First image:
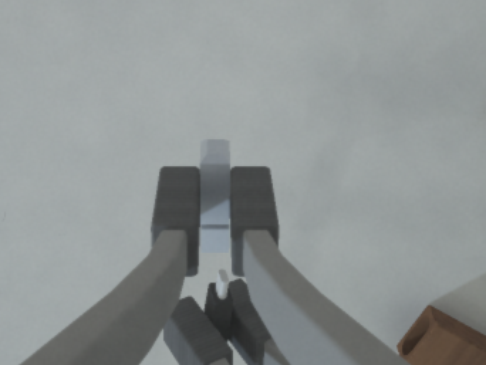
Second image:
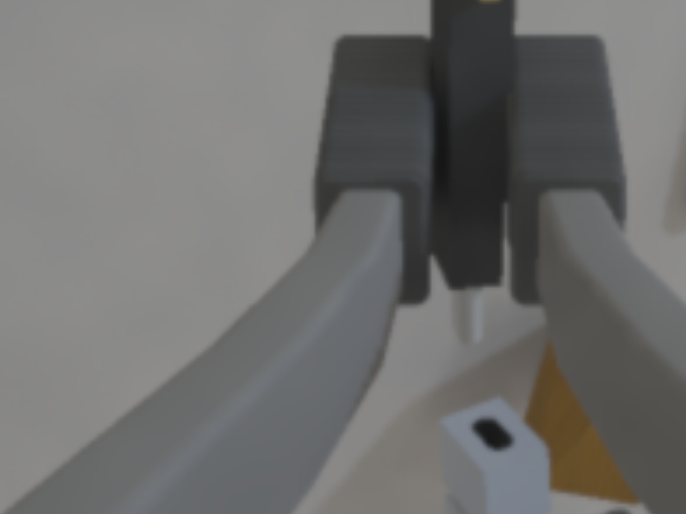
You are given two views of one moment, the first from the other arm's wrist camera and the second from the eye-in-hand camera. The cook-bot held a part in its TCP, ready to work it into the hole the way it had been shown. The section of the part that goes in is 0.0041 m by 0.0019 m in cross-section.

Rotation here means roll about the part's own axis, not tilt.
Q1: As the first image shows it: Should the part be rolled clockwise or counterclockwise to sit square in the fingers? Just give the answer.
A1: counterclockwise
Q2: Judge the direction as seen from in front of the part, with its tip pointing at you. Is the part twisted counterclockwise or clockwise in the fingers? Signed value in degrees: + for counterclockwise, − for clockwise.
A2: -13.7
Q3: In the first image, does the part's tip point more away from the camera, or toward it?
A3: toward
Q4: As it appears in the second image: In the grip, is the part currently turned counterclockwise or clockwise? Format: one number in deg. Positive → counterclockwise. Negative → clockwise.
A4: 13.7
